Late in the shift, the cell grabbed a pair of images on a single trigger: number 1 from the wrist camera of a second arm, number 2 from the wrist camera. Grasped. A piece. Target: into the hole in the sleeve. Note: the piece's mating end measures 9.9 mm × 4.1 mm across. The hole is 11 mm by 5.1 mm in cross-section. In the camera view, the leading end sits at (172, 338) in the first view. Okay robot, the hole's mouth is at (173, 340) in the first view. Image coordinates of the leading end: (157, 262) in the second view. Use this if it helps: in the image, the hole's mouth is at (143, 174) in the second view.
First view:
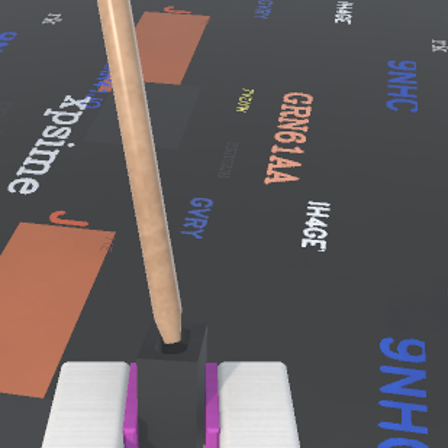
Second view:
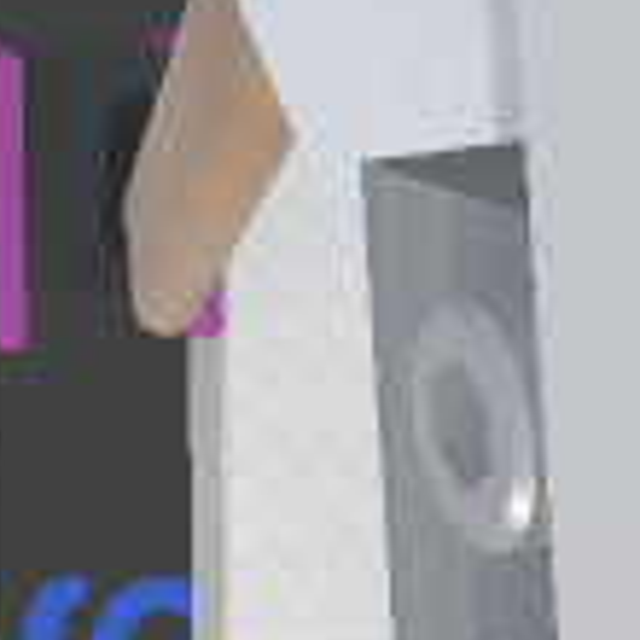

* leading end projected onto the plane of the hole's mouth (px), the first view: (172, 354)
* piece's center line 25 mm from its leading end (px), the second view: (188, 191)
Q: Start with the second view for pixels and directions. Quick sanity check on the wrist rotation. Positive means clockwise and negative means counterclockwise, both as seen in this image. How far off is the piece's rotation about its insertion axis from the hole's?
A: -7°
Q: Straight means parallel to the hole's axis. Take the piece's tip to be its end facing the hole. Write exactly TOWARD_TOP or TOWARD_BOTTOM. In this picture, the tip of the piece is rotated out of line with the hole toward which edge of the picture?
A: TOWARD_BOTTOM
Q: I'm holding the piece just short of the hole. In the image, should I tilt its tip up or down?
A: Up
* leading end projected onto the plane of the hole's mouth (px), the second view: (147, 261)
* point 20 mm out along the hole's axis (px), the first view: (174, 218)
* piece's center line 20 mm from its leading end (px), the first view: (150, 207)
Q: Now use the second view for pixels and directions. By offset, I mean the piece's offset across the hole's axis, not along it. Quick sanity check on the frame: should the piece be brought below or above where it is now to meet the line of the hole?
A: Above
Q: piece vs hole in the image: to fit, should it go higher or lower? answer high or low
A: high
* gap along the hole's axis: 2.6 mm
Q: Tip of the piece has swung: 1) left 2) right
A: 2
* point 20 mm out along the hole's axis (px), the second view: (231, 178)
